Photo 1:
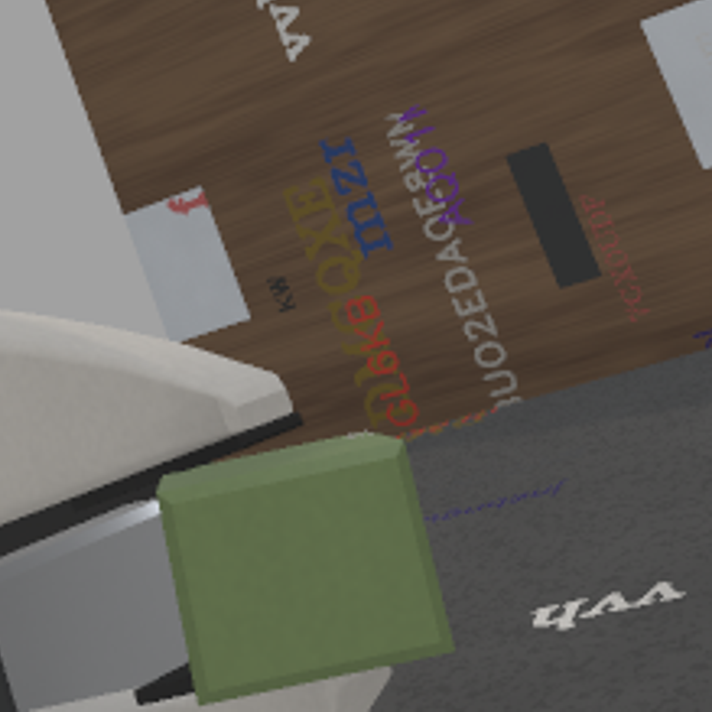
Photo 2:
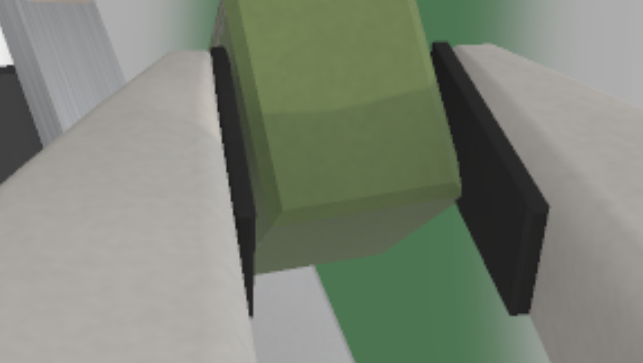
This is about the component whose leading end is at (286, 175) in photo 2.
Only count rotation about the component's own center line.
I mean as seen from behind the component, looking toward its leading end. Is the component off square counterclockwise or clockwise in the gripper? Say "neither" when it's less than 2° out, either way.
counterclockwise

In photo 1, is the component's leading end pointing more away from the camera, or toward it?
toward

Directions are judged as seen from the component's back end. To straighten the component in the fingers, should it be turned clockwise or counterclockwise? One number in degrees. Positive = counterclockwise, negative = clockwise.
-9

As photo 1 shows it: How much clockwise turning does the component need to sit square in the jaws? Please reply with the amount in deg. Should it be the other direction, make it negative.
-9
